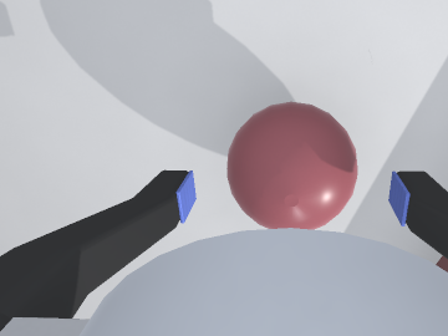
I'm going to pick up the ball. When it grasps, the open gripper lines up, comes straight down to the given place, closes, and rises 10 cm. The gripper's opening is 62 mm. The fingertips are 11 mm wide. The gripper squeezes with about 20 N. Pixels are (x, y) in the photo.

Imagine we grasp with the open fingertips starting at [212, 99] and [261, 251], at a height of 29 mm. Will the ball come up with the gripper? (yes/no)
no
